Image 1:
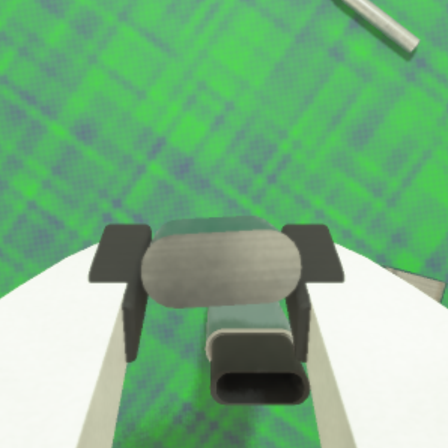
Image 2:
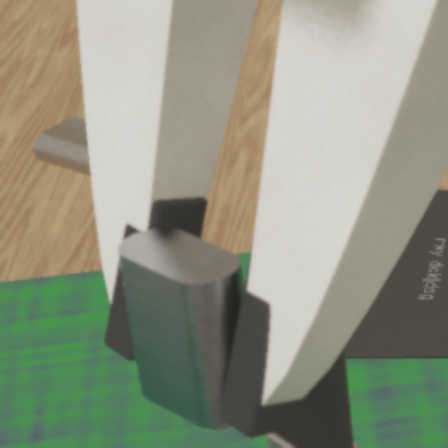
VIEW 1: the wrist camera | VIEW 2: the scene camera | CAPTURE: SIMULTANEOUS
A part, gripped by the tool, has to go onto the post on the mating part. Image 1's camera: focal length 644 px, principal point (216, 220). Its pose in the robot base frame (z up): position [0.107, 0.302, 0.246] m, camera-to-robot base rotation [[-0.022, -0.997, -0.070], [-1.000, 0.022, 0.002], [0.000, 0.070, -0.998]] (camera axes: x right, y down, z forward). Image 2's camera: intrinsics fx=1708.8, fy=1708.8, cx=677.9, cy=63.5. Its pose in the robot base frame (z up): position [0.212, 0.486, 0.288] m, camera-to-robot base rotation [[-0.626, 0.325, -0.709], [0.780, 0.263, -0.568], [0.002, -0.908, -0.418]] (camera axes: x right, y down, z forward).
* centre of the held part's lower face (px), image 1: (215, 246)
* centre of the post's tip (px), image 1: (260, 387)
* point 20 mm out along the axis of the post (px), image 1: (269, 435)
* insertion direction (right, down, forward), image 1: [0.00, -0.07, 1.00]
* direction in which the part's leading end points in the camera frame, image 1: [-0.04, -0.09, 1.00]
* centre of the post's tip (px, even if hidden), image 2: (299, 313)
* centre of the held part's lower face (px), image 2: (199, 398)
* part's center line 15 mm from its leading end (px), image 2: (186, 309)
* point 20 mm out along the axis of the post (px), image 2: (288, 202)
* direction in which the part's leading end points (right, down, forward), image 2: [0.02, 0.92, 0.38]
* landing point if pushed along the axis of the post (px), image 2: (200, 401)
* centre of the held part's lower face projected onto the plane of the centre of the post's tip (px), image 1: (215, 245)

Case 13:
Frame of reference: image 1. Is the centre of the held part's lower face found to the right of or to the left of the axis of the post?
left

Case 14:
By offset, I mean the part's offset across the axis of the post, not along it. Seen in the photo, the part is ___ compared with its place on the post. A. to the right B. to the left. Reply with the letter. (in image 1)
B

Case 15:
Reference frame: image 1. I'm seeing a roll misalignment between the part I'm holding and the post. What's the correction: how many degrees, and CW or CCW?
3° CW

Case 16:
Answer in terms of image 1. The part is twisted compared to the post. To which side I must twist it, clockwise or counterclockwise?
Clockwise

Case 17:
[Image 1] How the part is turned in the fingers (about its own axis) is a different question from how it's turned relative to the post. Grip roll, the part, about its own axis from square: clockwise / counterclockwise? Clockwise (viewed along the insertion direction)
counterclockwise

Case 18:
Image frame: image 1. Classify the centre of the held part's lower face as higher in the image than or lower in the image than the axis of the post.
higher

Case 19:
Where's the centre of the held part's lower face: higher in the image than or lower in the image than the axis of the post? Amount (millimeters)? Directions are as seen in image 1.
higher, 24 mm

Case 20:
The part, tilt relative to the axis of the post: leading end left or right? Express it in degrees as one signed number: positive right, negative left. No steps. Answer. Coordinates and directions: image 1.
-2

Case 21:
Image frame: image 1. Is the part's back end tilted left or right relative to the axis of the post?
right

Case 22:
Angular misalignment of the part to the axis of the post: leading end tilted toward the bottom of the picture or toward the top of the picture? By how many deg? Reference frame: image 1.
up, 1 degree
